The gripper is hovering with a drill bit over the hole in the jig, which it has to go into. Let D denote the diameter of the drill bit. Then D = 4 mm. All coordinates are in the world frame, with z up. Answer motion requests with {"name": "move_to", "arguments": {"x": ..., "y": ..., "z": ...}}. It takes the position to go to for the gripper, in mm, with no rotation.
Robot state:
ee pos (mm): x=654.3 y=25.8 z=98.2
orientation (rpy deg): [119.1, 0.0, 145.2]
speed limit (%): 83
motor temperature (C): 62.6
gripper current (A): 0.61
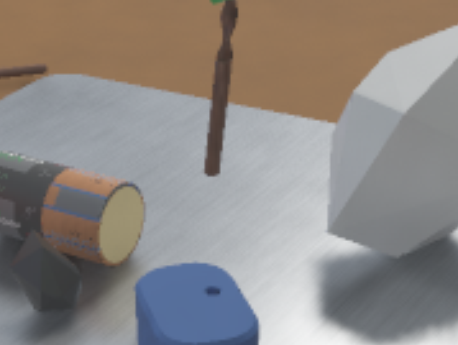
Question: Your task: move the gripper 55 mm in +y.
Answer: {"name": "move_to", "arguments": {"x": 654.3, "y": 80.8, "z": 98.2}}
